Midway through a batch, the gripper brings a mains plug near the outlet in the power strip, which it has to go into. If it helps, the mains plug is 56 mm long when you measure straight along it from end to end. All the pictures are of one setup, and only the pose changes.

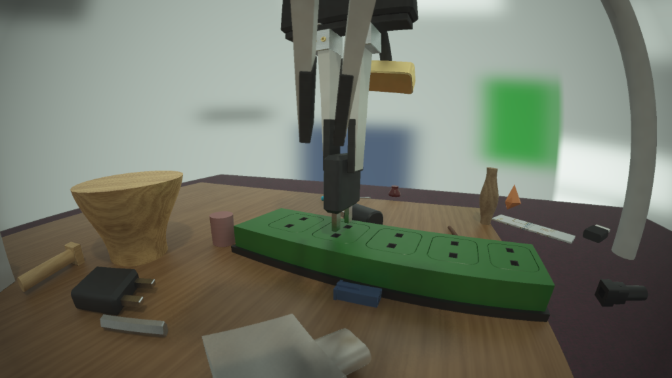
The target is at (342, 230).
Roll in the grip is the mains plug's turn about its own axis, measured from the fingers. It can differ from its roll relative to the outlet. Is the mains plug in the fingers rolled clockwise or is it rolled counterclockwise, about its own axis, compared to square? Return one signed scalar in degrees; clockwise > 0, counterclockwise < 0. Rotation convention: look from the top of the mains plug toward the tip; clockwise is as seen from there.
0.0
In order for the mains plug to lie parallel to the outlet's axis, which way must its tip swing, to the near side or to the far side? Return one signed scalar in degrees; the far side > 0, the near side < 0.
0.0
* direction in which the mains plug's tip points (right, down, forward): [-0.01, 0.98, 0.20]

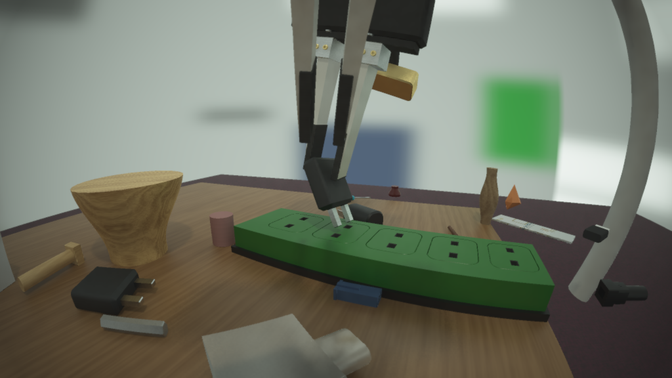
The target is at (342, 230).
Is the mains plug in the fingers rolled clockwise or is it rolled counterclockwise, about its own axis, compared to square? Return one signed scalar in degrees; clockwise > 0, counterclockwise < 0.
3.7
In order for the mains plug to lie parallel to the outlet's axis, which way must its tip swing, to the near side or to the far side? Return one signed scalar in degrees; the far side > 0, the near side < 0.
17.0
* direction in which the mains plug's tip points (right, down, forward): [0.35, 0.93, -0.10]

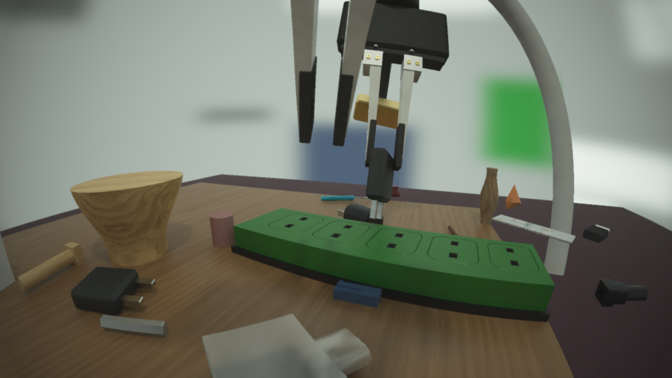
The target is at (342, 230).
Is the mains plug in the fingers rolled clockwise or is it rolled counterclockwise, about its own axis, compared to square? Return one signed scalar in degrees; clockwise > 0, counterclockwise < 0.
17.2
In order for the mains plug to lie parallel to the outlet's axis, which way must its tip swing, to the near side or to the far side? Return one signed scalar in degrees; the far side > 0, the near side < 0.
16.4
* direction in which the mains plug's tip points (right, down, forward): [-0.14, 0.99, -0.07]

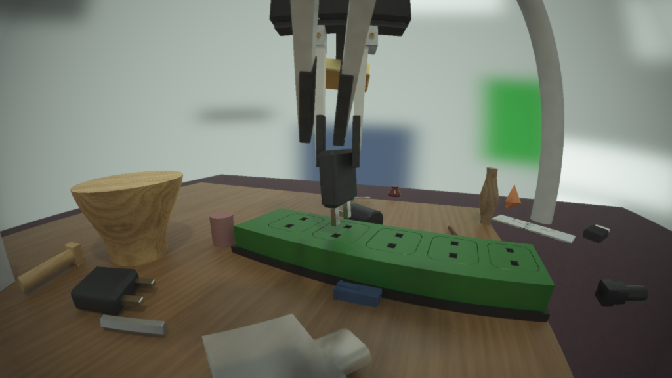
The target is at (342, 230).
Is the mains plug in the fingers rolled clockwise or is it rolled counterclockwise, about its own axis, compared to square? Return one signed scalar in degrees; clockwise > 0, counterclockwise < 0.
23.2
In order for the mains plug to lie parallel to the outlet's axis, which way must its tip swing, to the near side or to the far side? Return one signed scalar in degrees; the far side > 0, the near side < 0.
1.9
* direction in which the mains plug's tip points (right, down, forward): [0.06, 0.98, 0.16]

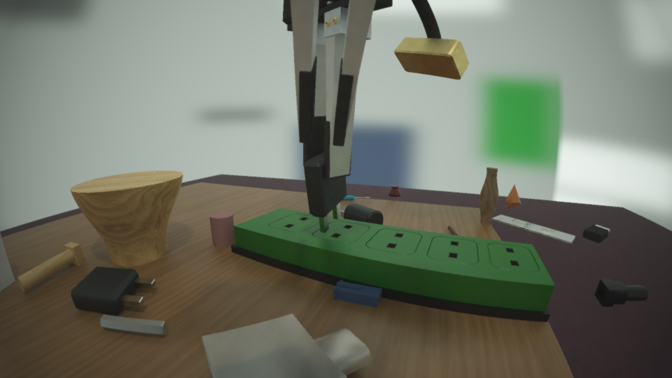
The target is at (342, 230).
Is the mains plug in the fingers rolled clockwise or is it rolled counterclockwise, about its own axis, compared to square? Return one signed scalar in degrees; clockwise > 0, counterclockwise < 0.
-31.4
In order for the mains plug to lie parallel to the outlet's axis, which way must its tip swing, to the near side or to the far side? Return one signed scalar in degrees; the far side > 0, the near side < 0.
-10.0
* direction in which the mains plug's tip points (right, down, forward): [0.08, 0.93, 0.36]

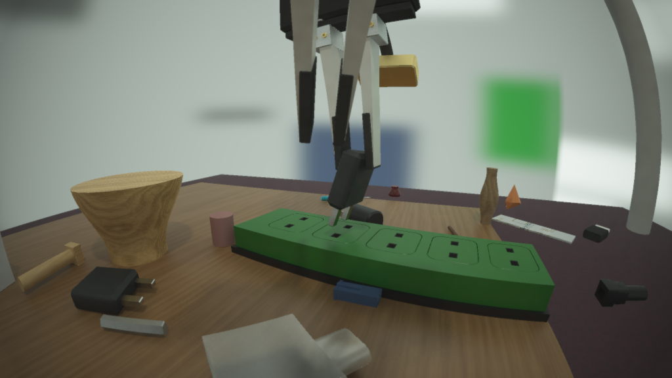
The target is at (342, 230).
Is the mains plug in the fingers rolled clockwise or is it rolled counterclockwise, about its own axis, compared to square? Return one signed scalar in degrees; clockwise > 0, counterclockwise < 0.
-1.2
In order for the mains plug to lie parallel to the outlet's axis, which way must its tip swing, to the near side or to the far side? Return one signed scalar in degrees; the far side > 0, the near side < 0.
-2.9
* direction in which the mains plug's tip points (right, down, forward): [-0.31, 0.92, 0.24]

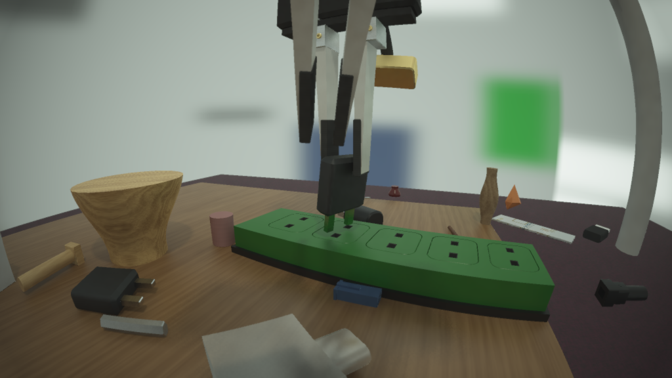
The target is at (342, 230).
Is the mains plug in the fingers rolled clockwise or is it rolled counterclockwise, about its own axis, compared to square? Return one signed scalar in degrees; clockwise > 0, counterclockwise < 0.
18.1
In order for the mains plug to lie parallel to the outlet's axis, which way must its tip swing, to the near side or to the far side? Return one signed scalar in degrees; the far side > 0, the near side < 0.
-6.3
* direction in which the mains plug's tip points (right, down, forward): [-0.10, 0.95, 0.31]

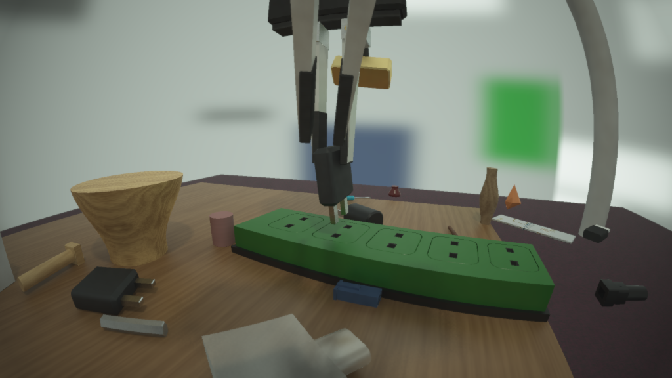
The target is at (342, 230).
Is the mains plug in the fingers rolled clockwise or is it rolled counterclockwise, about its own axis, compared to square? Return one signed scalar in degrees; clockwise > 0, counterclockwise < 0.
4.6
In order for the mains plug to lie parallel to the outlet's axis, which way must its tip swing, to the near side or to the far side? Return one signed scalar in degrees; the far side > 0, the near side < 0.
-0.7
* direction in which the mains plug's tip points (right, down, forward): [0.11, 0.97, 0.21]
